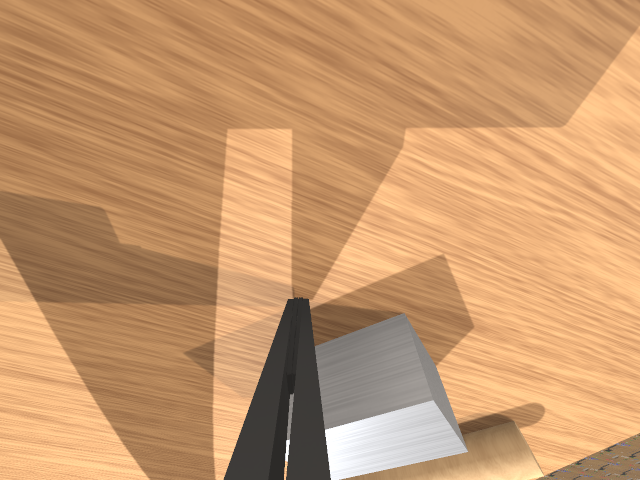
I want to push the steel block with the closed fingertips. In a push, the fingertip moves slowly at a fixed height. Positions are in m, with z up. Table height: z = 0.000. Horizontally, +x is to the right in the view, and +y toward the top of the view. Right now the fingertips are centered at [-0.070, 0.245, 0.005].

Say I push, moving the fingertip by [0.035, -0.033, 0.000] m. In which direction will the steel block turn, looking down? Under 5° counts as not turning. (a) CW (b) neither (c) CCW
a

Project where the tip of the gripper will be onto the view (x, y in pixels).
[369, 352]

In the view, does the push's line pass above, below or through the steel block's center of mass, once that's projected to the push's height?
Above it

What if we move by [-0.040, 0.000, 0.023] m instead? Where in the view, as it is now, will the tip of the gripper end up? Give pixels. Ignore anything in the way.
[193, 350]
